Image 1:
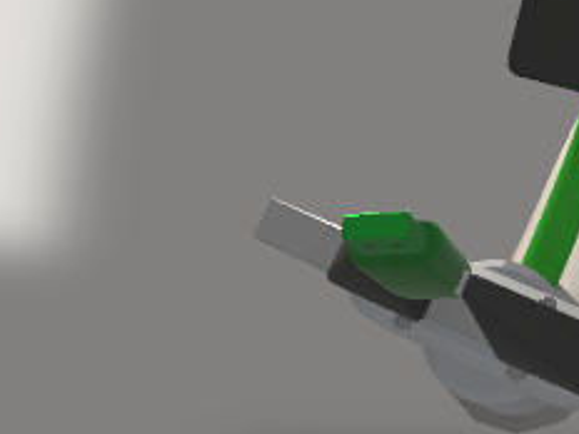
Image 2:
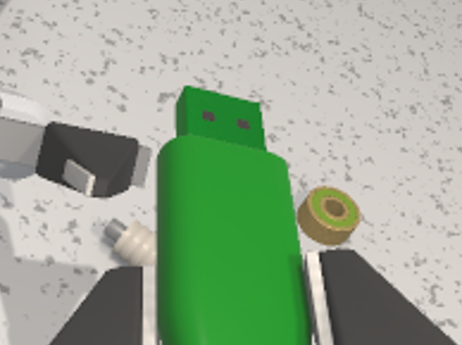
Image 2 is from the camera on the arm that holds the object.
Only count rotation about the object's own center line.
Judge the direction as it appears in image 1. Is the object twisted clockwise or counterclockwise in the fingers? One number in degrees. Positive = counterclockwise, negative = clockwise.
25
